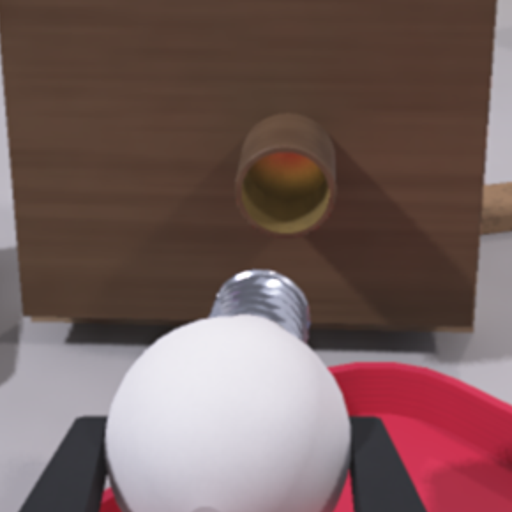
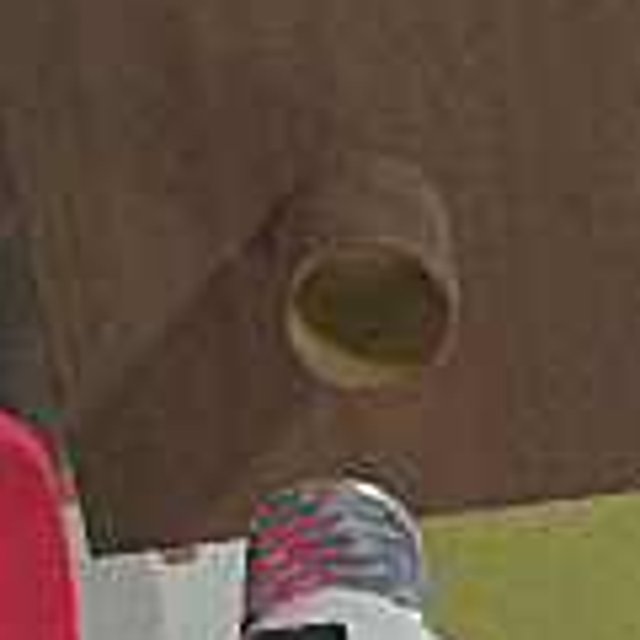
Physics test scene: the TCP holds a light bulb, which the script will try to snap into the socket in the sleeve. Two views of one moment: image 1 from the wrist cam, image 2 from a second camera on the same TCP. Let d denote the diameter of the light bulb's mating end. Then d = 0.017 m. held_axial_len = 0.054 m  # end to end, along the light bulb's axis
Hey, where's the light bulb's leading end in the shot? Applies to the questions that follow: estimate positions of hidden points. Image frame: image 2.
(333, 553)

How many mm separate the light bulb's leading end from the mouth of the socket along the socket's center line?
42.1 mm

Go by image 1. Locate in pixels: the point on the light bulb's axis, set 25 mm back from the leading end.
(241, 392)

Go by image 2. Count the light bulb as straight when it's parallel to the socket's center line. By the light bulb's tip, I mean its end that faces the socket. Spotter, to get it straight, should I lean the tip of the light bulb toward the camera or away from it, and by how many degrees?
Toward the camera, 4.2°

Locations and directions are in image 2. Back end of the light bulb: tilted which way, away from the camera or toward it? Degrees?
Toward the camera, 4.2°

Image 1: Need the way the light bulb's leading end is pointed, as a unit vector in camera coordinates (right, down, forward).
[0.12, -0.30, 0.95]

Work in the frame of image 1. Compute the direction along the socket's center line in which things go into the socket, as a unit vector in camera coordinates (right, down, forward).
[0.05, -0.32, 0.95]

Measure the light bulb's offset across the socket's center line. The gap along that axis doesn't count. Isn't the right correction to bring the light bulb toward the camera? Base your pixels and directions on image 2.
No

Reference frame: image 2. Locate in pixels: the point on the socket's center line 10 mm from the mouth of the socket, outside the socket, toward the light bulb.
(371, 369)

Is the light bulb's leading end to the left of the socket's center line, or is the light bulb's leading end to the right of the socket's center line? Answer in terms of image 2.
left

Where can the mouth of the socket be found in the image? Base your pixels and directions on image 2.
(368, 319)

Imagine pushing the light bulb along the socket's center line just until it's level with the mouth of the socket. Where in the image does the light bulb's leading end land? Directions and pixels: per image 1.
(273, 211)

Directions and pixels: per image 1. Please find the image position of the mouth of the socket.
(285, 193)

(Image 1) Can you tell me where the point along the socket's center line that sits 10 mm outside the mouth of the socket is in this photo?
(283, 213)

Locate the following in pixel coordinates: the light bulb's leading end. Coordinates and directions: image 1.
(262, 311)

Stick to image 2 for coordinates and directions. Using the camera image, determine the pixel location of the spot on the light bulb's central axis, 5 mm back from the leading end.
(334, 588)

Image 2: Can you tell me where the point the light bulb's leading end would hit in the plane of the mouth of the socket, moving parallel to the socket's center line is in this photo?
(330, 304)

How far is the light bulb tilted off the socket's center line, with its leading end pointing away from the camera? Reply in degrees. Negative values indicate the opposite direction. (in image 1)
1.0

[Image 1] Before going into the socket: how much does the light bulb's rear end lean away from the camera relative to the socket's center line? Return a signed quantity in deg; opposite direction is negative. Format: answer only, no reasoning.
-1.0
